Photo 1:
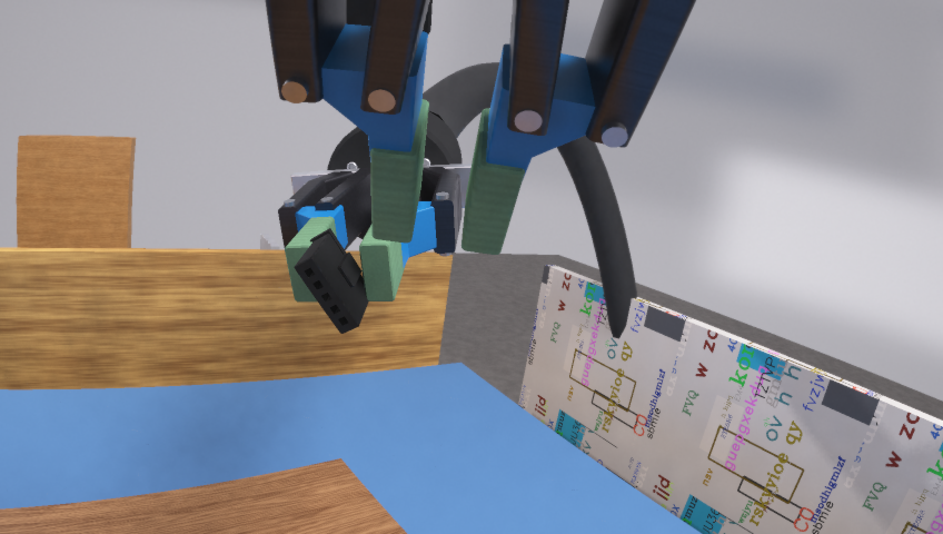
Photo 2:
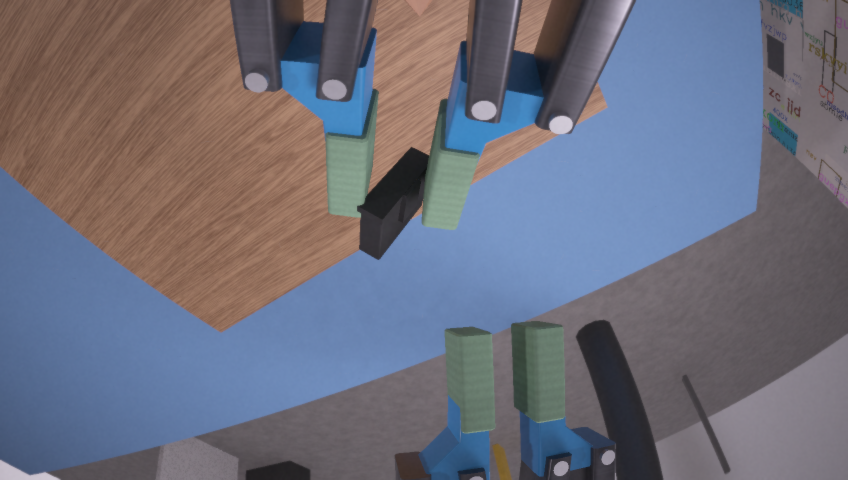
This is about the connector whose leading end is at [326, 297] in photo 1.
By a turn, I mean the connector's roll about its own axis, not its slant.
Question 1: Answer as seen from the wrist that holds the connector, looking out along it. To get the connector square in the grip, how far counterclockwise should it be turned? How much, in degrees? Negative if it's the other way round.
26
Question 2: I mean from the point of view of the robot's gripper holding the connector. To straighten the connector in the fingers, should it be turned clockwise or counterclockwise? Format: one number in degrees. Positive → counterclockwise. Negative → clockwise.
26
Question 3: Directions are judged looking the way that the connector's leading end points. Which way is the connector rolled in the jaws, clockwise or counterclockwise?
clockwise
